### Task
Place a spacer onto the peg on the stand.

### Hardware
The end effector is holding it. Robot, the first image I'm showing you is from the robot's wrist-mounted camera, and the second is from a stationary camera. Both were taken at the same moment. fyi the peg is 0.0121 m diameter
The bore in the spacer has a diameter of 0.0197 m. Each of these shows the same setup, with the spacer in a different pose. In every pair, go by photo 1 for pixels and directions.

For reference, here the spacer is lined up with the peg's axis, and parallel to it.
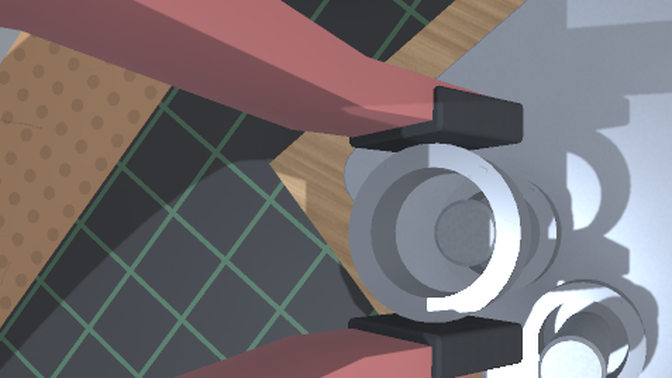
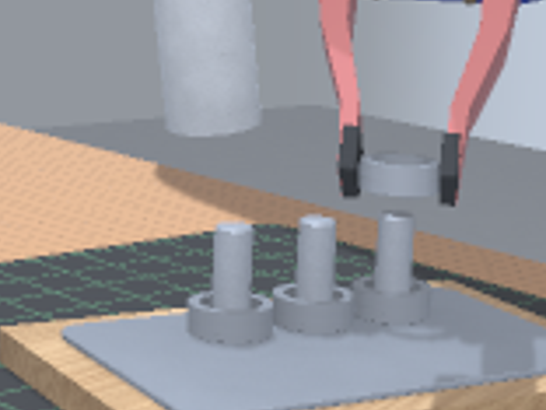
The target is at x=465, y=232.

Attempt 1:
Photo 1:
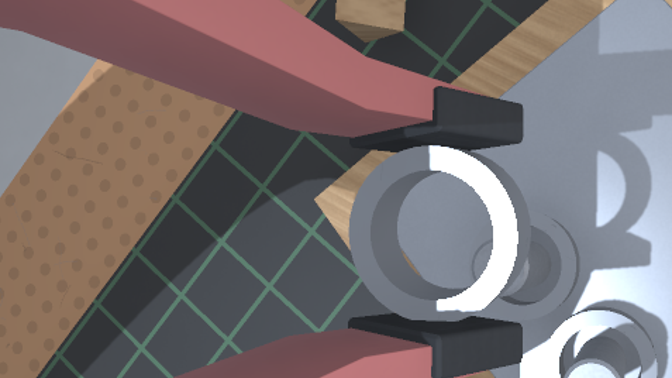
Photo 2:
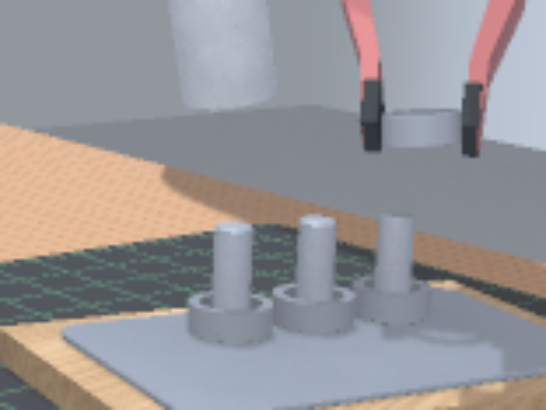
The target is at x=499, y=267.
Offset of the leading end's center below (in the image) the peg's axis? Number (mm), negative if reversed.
-7

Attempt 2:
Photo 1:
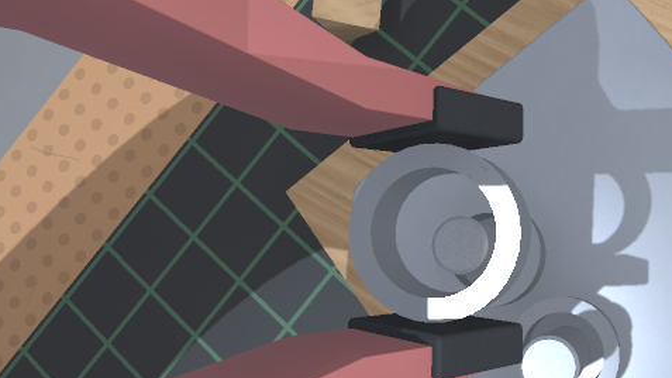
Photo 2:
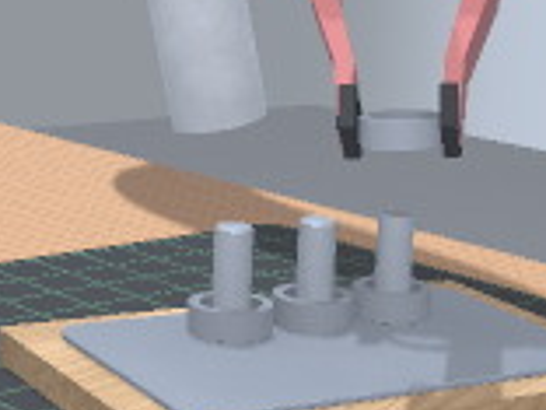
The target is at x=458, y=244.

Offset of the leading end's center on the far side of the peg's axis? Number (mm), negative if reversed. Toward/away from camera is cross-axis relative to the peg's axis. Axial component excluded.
-5

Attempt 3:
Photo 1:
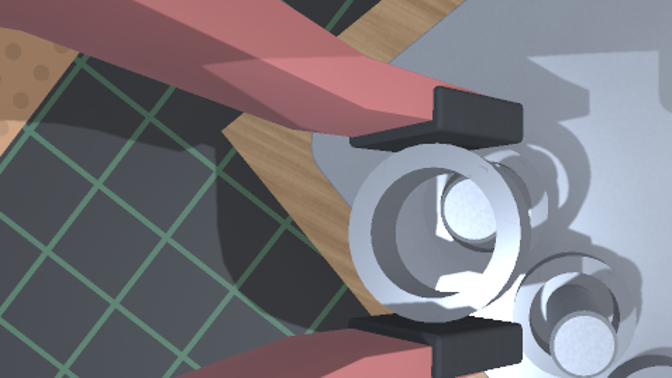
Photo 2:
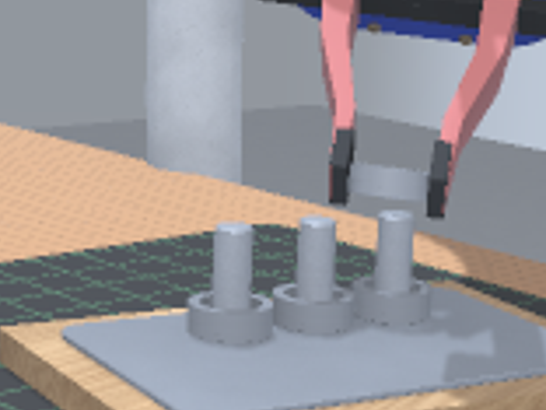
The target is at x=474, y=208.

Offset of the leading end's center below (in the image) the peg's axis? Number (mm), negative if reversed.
4

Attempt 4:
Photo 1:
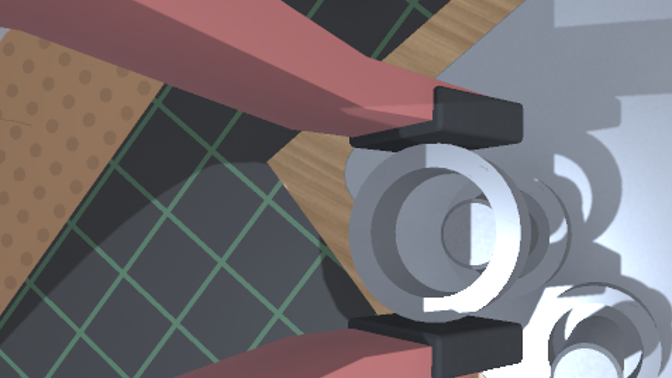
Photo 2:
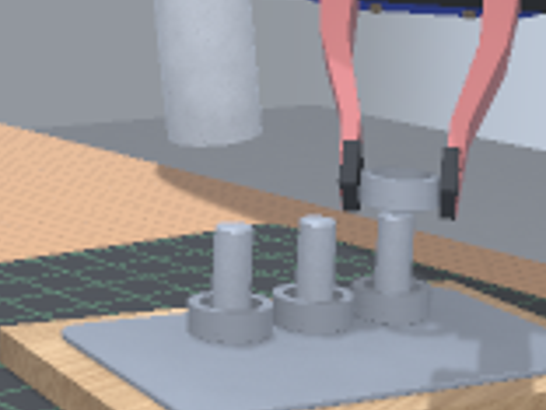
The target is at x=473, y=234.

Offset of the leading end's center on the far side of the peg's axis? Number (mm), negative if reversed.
3

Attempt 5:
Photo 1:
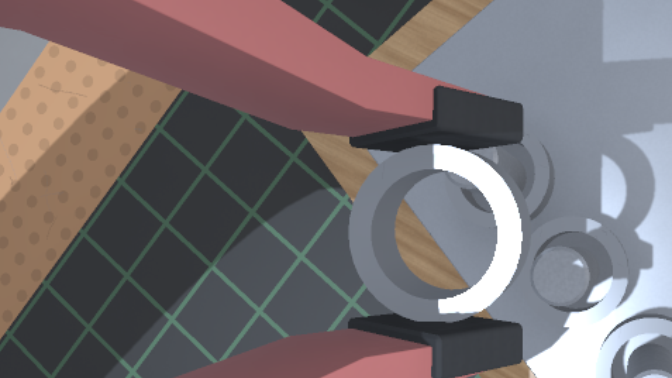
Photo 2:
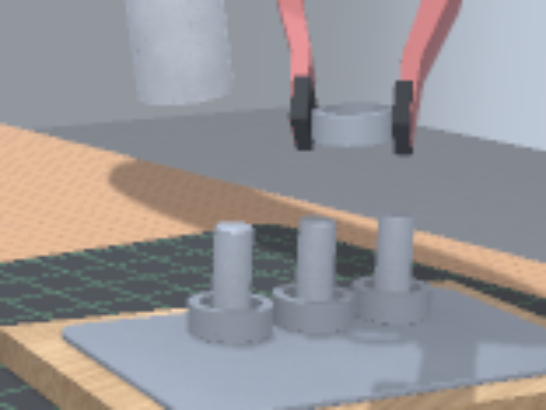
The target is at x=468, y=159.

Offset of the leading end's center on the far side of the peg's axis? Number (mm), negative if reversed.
-9
